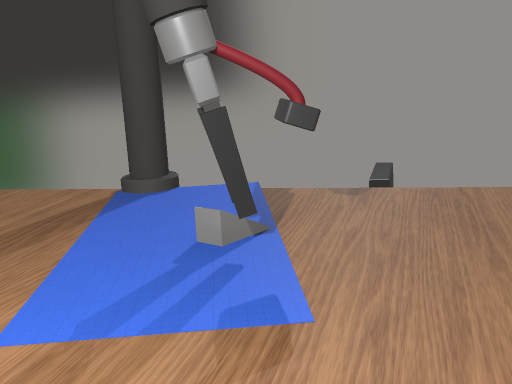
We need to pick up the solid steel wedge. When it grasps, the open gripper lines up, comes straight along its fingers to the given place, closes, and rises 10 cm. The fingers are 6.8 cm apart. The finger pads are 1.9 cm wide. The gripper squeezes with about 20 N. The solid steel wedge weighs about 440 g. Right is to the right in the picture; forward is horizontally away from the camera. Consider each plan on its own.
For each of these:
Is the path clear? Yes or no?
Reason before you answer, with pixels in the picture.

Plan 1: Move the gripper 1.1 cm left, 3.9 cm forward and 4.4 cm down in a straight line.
Path of the gripper's tip: (243, 206) to (237, 238)
Height above the table: 3.2 cm to -1.2 cm
After 2.2 cm, a finger hits the solid steel wedge at (230, 213).
Answer: No

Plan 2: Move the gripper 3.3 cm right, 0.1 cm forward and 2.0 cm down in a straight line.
Path of the gripper's tip: (243, 206) to (276, 223)
Height above the table: 3.2 cm to 1.2 cm
Nothing is in the way.
Answer: Yes

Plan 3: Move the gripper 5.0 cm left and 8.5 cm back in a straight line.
Path of the gripper's tip: (243, 206) to (187, 230)
Height above the table: 3.2 cm to 3.2 cm
After 4.0 cm, a finger hits the solid steel wedge at (212, 210).
Answer: No

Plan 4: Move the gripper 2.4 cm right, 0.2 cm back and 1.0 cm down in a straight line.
Path of the gripper's tip: (243, 206) to (267, 215)
Height above the table: 3.2 cm to 2.2 cm
Nothing is in the way.
Answer: Yes

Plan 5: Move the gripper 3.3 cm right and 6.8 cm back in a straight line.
Path of the gripper's tip: (243, 206) to (277, 220)
Height above the table: 3.2 cm to 3.2 cm
Nothing is in the way.
Answer: Yes
